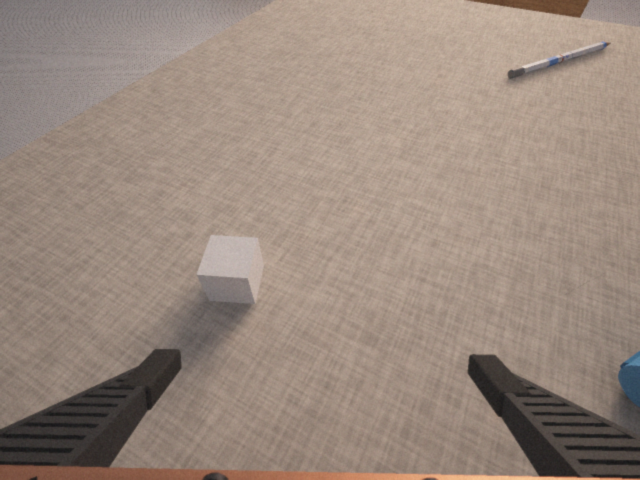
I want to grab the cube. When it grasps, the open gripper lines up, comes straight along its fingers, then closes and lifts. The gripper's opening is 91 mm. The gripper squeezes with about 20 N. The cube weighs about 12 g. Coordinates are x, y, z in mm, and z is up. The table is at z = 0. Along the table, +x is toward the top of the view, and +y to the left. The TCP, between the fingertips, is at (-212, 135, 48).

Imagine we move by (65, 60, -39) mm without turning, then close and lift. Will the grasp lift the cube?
Yes.

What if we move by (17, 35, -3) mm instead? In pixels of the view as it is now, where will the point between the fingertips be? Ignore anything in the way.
(224, 316)

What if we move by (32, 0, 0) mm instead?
(323, 277)
